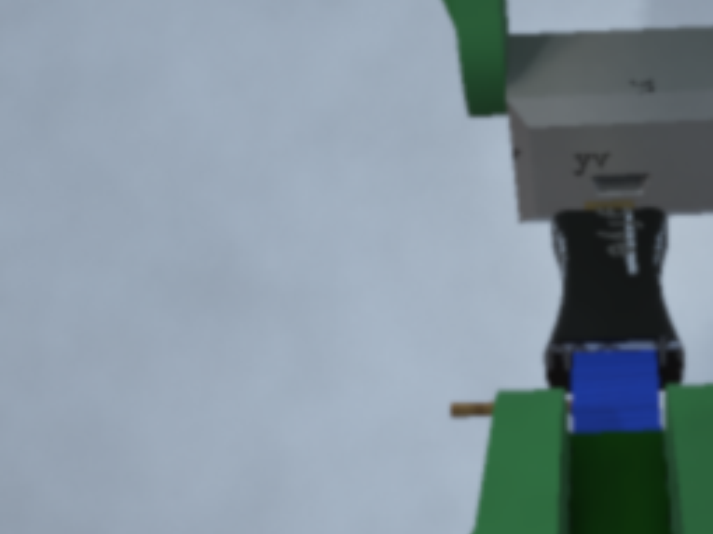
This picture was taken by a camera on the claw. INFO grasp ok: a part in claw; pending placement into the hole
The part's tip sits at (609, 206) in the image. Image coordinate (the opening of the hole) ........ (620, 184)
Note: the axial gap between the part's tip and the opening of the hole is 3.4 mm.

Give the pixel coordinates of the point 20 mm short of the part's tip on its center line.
(612, 309)
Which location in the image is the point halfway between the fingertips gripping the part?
(617, 438)
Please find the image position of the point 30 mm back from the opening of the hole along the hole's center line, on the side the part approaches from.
(641, 376)
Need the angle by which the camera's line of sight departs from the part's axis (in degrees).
26
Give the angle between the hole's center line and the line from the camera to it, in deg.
32
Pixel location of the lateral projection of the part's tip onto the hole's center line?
(622, 203)
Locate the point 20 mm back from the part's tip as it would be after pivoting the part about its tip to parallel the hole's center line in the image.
(621, 331)
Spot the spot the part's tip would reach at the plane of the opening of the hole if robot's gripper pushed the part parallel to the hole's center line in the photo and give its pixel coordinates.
(607, 187)
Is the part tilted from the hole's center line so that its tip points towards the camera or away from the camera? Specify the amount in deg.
7 degrees away
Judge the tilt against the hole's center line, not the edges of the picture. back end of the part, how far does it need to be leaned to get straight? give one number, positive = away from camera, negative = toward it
+7°
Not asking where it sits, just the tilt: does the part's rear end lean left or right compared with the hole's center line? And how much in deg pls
2 degrees left
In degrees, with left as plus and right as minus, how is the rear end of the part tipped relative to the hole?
+2°
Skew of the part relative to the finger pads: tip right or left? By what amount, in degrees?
0 degrees
